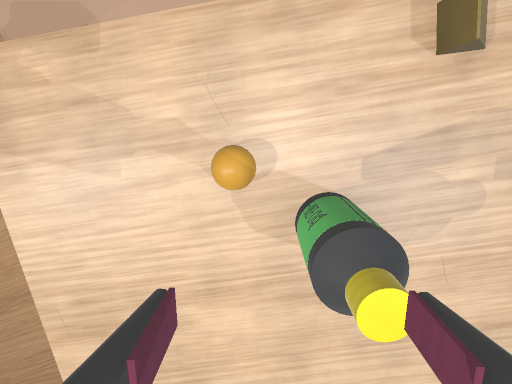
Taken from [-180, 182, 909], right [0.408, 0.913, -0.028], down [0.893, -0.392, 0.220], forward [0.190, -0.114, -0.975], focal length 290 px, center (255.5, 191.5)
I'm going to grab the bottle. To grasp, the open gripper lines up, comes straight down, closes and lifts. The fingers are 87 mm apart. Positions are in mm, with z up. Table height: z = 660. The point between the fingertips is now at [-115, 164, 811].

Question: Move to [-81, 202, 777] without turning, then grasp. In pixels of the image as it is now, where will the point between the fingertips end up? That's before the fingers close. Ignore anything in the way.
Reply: [379, 297]

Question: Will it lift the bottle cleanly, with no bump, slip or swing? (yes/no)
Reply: yes
